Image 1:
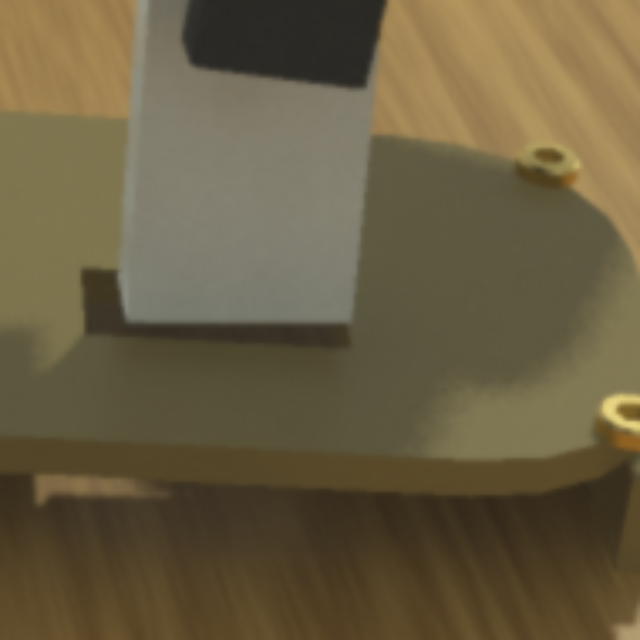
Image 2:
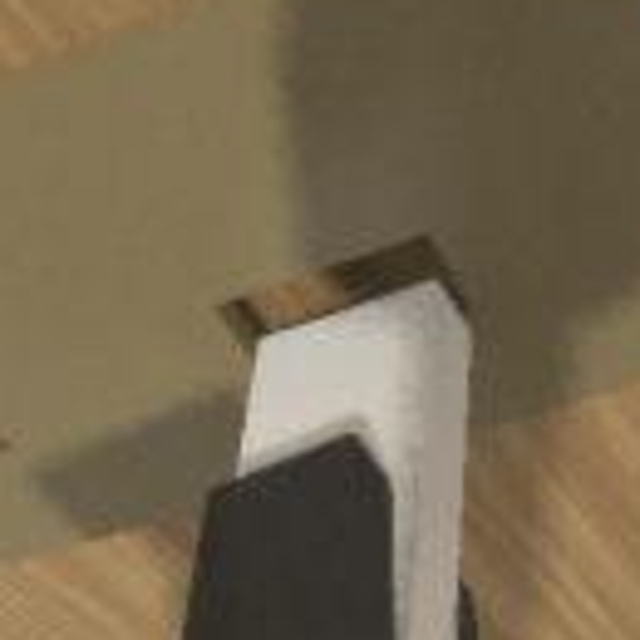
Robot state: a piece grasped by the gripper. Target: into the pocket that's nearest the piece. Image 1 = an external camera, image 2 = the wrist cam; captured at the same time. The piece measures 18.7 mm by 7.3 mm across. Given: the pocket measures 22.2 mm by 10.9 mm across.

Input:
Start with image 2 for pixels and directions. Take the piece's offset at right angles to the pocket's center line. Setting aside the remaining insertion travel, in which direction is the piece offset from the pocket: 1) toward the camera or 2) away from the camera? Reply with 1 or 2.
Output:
2
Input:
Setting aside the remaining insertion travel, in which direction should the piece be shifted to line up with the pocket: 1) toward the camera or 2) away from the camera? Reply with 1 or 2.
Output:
1
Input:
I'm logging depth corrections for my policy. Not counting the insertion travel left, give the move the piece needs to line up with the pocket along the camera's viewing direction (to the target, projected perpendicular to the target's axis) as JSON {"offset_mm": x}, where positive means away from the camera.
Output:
{"offset_mm": -1.3}
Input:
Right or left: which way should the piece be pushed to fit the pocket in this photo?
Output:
It should be pushed to the left.
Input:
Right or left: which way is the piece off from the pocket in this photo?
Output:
It's off to the right.
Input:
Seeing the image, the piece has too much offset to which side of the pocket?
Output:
The right
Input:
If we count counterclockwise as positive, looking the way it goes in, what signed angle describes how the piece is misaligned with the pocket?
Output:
3°
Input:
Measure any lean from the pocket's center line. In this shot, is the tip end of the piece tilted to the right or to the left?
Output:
It's tilted to the right.
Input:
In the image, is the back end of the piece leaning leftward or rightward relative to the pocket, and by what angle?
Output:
Leftward, 3°
